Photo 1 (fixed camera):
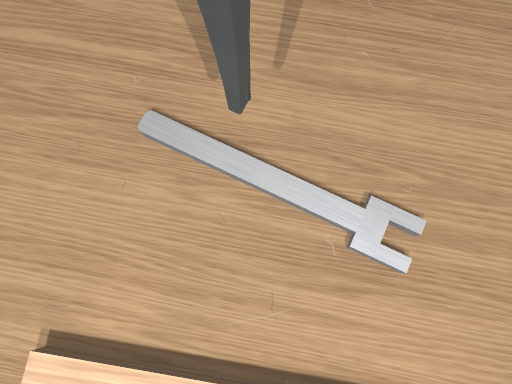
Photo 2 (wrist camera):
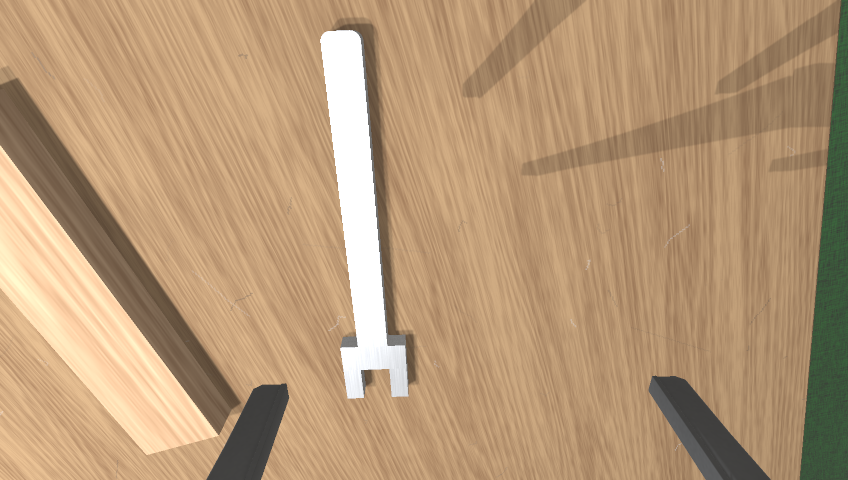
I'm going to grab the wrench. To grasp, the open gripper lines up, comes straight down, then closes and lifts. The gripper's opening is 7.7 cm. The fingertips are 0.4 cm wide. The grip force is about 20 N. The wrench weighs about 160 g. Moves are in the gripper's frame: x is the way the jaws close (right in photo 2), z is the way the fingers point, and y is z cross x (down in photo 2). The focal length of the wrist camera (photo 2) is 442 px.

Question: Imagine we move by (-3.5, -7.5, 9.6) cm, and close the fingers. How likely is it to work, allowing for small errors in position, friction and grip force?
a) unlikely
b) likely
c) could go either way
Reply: a

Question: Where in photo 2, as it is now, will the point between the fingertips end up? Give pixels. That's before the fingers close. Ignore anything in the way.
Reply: (342, 10)

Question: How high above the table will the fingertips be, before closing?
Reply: 0.4 cm
